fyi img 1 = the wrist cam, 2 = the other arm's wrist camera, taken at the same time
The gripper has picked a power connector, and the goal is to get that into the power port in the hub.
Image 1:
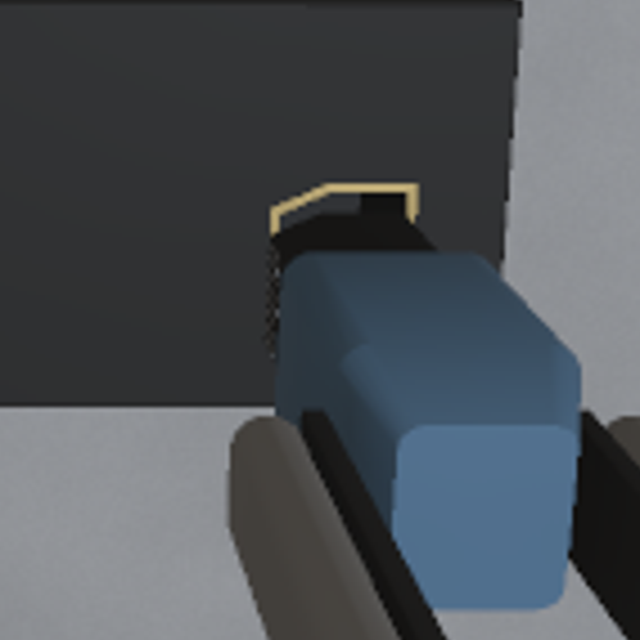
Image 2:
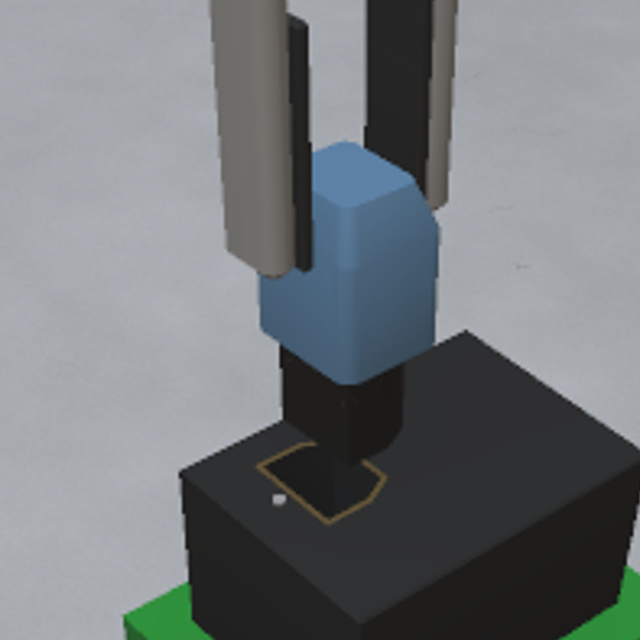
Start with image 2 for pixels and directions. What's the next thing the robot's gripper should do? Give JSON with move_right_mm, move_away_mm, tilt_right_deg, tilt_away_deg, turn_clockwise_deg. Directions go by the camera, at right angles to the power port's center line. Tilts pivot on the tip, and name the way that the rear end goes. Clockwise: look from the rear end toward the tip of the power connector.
{"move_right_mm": -2.8, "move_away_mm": -1.2, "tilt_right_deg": 1, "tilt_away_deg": -2, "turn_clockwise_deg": 0}
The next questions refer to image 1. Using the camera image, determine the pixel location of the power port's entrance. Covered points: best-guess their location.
[340, 266]
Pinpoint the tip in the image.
[332, 287]
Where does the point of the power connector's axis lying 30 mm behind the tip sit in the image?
[446, 463]
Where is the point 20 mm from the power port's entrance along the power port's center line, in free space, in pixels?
[409, 355]
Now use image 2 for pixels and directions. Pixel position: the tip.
[347, 428]
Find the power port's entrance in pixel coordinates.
[326, 476]
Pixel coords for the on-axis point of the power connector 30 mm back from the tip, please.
[347, 227]
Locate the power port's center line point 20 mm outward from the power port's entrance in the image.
[327, 357]
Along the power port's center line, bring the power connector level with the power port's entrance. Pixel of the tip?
[346, 471]
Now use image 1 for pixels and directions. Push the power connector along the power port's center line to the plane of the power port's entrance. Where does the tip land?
[309, 257]
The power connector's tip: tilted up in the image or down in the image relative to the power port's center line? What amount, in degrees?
up, 2°
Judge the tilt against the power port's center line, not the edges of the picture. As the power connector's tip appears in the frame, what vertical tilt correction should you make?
Tip tilted down
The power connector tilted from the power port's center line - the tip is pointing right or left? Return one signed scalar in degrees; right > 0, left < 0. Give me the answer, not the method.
0
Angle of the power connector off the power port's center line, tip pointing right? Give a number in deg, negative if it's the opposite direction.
0
